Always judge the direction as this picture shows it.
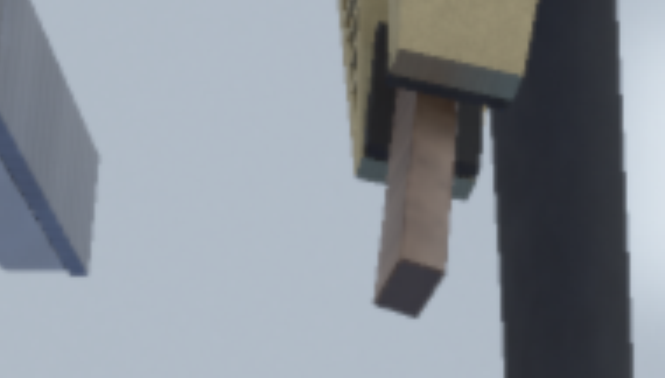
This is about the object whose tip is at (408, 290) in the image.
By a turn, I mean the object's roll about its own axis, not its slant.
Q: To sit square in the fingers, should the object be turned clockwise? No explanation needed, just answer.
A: No
